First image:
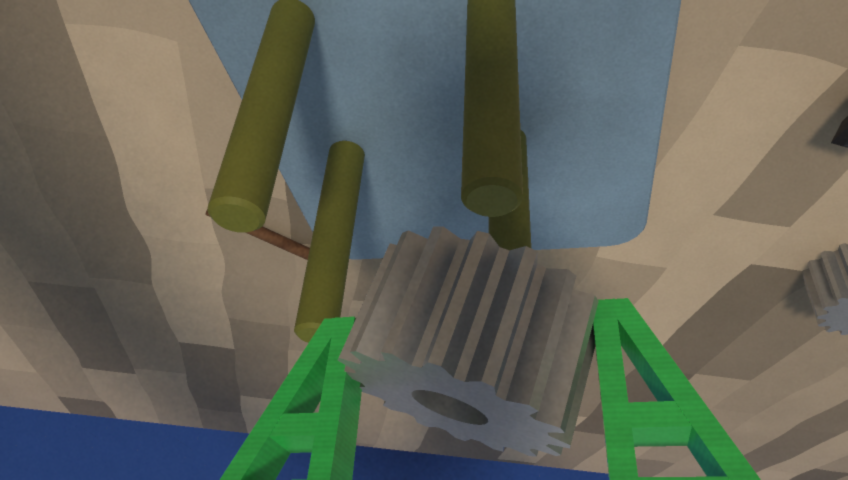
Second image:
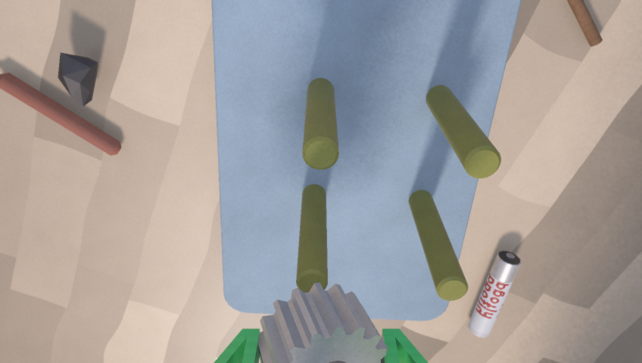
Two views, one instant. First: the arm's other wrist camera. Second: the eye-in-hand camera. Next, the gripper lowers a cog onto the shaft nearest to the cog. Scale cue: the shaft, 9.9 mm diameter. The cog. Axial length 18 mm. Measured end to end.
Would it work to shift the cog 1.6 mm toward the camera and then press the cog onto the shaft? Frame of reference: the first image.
No. That move goes the wrong way. Swing the cog's rear end 17° right and 5° toward the camera, pivoting on its leading end. Move the cog 1.6 mm away from the camera. Then guide it straight on.
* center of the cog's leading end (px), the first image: [489, 290]
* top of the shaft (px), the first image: [491, 201]
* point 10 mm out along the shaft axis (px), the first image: [492, 253]
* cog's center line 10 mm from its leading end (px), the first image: [467, 354]
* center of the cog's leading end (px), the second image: [311, 329]
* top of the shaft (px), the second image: [311, 283]
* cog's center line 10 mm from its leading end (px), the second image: [322, 355]
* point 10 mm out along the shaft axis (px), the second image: [311, 306]
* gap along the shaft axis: 17.6 mm
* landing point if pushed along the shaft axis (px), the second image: [312, 287]
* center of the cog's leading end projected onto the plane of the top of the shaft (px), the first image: [489, 195]

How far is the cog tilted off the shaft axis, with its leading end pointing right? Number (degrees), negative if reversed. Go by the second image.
-18

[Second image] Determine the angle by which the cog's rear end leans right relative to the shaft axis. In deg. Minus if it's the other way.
18
